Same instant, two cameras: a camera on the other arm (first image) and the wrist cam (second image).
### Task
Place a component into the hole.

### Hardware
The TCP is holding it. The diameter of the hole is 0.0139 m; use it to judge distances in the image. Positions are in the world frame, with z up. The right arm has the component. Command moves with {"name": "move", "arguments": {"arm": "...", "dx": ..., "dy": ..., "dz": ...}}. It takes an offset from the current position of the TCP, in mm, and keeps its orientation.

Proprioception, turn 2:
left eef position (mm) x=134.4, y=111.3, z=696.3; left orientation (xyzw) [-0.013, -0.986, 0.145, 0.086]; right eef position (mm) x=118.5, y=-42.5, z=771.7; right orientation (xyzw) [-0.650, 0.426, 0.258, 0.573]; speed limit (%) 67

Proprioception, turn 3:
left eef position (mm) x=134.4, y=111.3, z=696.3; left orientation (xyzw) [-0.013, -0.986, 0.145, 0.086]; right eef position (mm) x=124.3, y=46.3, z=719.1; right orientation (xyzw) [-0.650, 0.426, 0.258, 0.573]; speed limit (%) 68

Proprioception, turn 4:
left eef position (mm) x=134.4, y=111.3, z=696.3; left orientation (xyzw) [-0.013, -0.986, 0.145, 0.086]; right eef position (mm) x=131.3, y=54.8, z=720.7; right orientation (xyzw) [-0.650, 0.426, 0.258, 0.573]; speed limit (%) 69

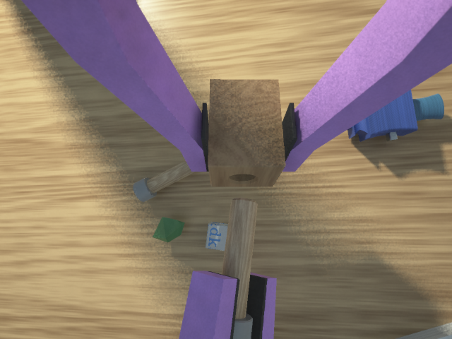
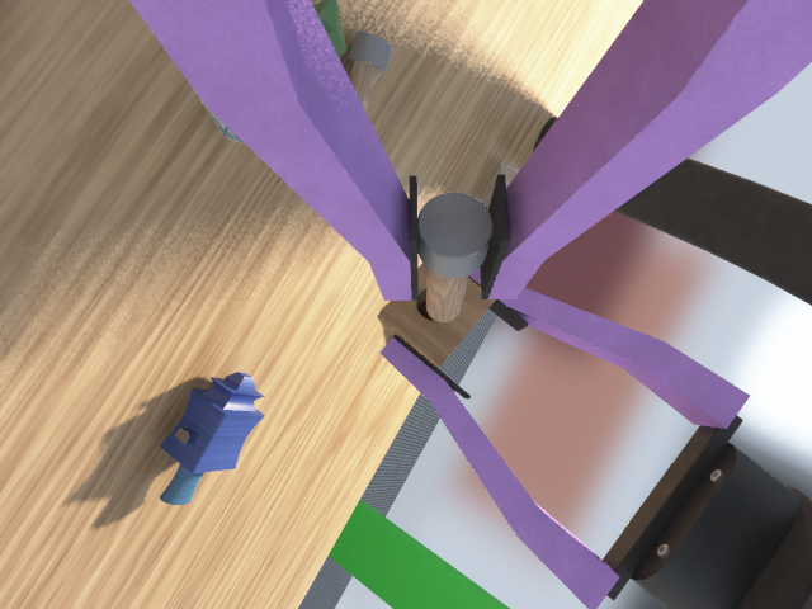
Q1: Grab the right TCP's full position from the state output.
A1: x=131.3, y=54.8, z=720.7
